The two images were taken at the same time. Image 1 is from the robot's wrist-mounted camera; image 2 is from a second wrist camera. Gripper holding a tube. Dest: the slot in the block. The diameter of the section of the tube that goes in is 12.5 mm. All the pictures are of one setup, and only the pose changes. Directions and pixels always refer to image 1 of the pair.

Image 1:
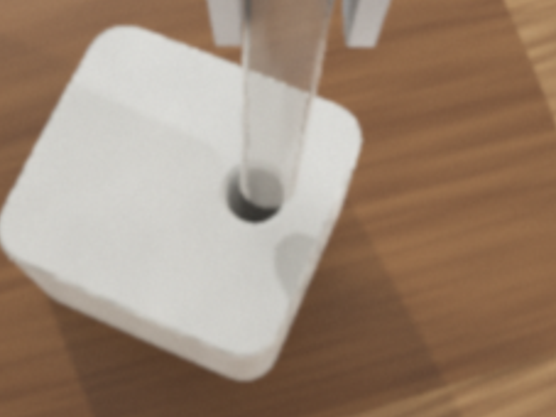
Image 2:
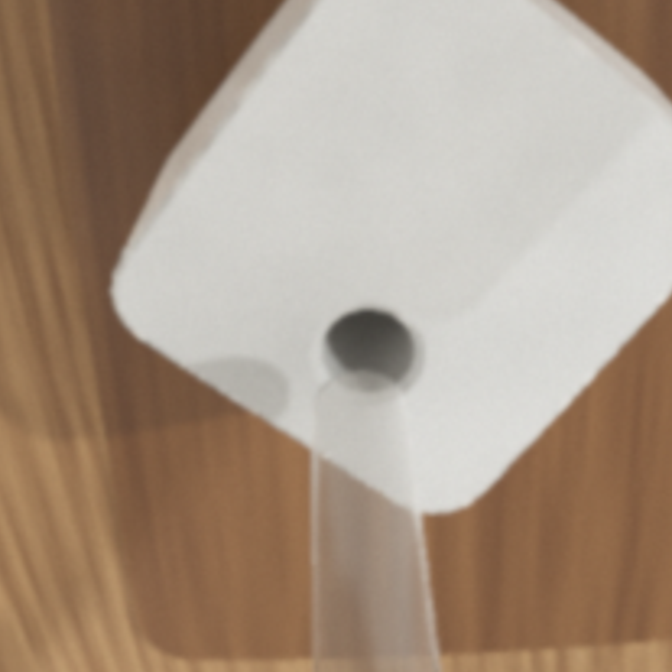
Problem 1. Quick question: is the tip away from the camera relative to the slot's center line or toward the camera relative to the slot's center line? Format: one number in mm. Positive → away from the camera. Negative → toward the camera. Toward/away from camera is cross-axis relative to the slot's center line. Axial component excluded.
-0.5

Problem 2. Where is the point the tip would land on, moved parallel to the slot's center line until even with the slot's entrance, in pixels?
(267, 196)

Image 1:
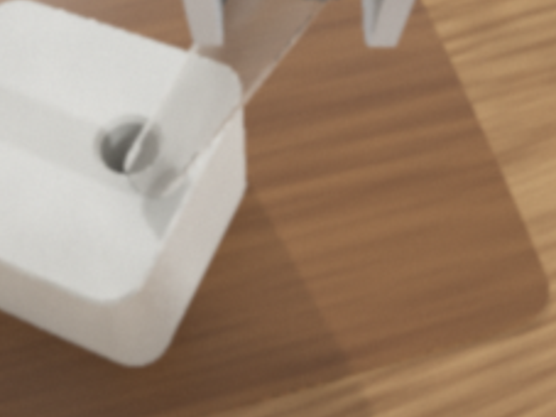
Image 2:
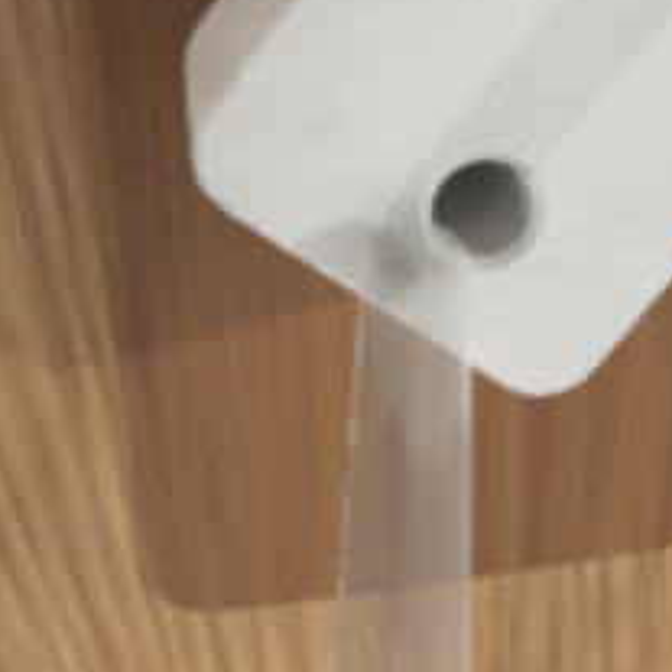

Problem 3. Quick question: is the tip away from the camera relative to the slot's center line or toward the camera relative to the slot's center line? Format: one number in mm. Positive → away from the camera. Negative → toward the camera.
-9.1

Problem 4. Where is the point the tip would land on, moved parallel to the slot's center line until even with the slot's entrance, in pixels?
(154, 176)

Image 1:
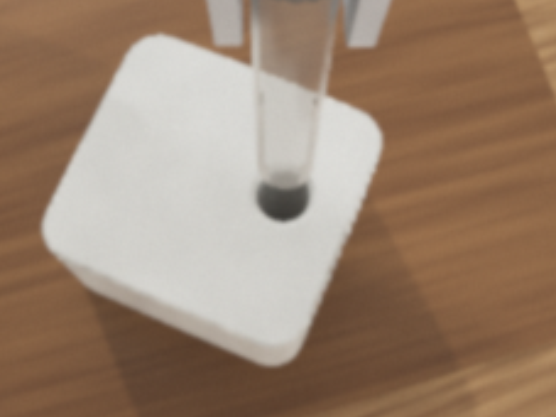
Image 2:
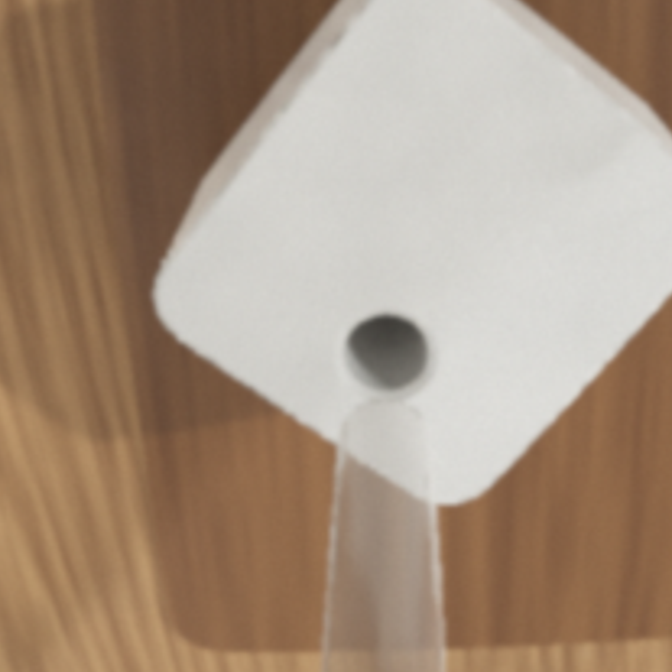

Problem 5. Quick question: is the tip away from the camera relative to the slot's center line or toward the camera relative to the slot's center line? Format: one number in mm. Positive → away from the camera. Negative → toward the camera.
0.0

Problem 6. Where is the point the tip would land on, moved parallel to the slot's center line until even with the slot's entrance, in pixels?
(283, 194)

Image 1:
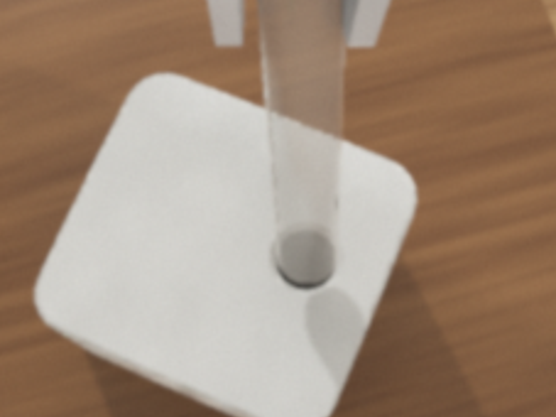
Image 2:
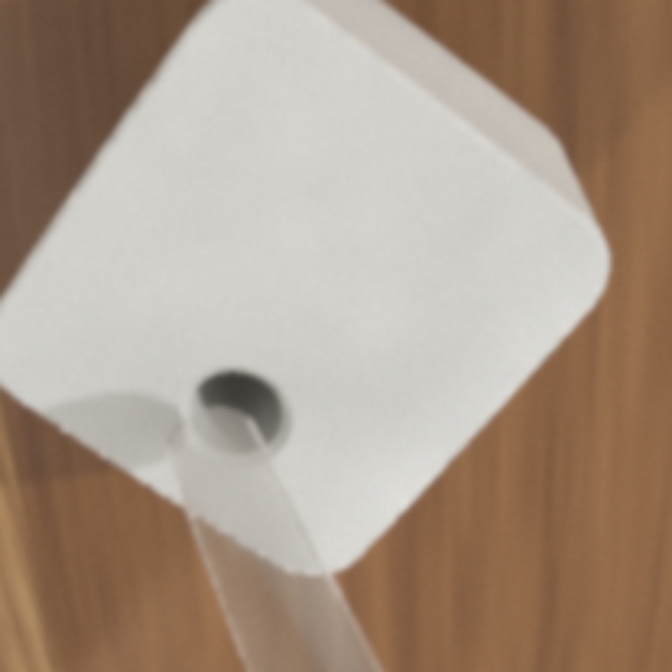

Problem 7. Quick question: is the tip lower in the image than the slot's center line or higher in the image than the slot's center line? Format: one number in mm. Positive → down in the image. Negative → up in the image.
2.1

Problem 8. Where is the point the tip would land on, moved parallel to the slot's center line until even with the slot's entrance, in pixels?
(306, 268)

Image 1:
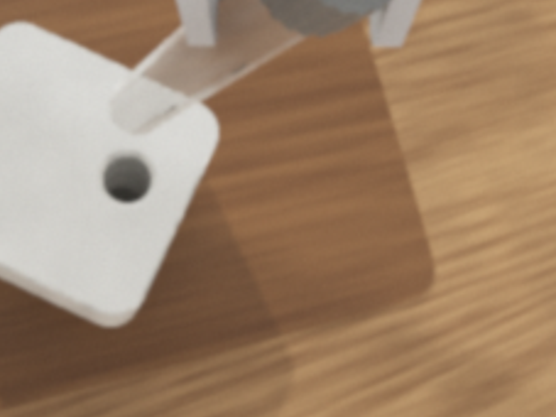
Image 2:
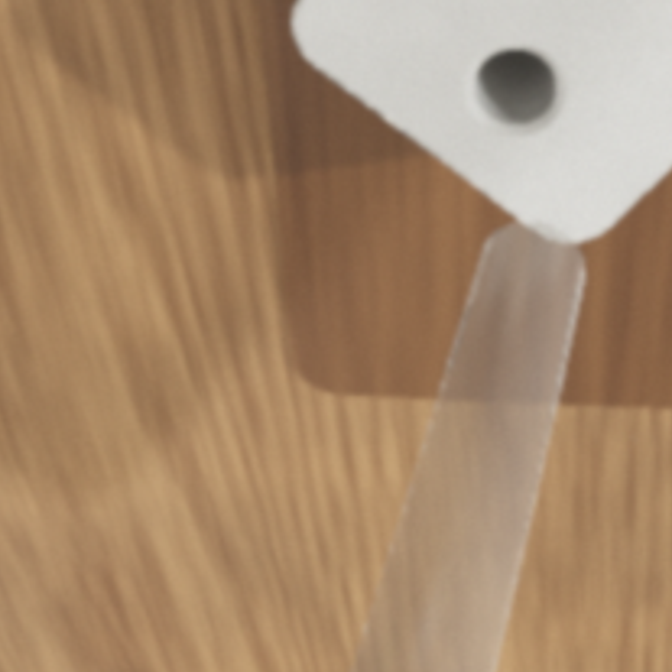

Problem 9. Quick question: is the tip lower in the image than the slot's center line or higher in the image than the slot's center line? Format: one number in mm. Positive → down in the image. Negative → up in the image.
-4.2

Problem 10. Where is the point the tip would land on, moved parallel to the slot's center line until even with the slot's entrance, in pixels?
(126, 162)

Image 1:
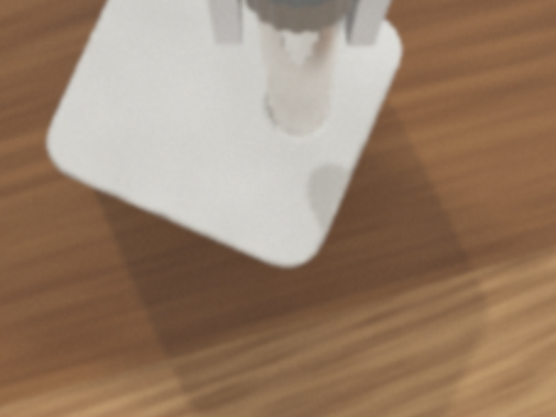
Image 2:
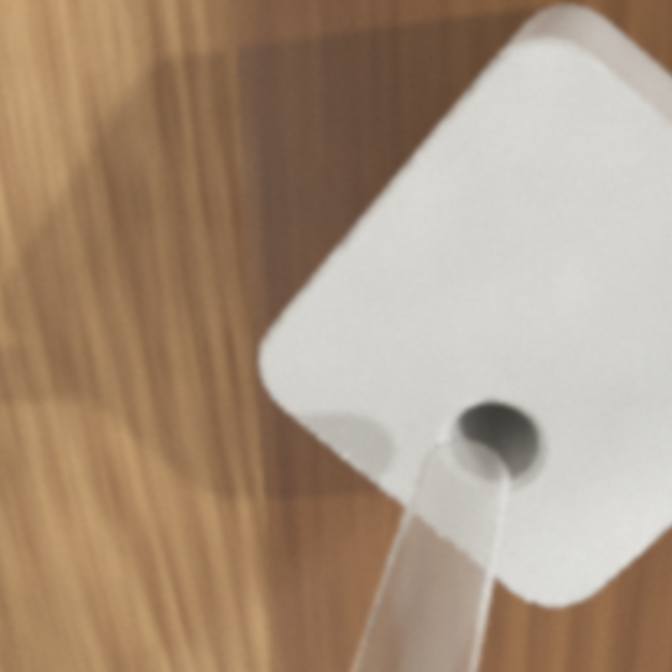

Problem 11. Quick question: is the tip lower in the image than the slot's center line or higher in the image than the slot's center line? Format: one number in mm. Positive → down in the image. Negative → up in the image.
2.6

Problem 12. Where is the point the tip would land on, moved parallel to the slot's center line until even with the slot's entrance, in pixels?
(297, 117)
